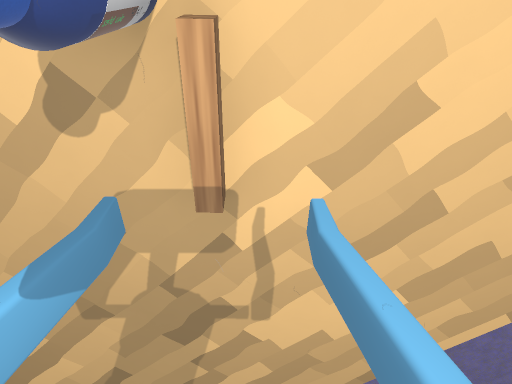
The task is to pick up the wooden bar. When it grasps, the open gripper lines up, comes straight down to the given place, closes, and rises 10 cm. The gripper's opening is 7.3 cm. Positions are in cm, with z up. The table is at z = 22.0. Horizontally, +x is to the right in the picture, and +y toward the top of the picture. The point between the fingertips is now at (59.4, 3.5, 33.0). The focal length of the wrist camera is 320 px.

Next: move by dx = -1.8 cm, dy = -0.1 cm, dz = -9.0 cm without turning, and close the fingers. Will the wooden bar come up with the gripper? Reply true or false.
true
